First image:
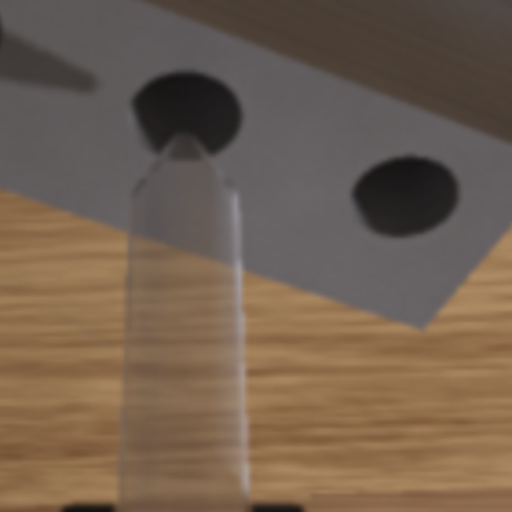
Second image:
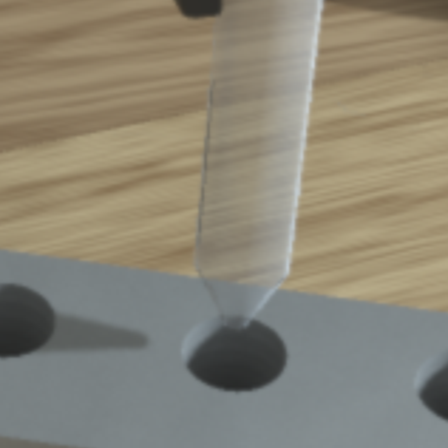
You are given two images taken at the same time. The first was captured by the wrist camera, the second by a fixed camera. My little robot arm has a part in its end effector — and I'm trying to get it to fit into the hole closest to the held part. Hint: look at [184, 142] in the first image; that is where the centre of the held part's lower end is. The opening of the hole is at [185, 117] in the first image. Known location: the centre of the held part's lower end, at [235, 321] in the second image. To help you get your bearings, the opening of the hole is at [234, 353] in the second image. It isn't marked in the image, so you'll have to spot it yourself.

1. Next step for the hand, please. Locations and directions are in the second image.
It's lined up and straight, so slide it straight in.
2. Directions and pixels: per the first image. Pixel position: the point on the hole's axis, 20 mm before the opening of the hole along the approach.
[185, 223]
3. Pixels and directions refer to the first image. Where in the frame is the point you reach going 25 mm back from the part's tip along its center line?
[183, 284]
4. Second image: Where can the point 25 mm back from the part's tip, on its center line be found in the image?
[249, 190]
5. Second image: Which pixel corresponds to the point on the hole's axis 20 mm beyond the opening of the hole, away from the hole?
[245, 251]
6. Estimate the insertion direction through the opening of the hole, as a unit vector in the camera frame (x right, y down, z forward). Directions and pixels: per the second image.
[-0.03, 0.66, 0.75]
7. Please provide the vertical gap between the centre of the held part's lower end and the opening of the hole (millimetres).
5.8
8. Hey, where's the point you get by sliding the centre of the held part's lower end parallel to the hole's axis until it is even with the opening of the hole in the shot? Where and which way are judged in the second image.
[232, 350]
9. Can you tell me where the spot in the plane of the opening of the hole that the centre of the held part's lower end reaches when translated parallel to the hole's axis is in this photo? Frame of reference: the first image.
[184, 113]
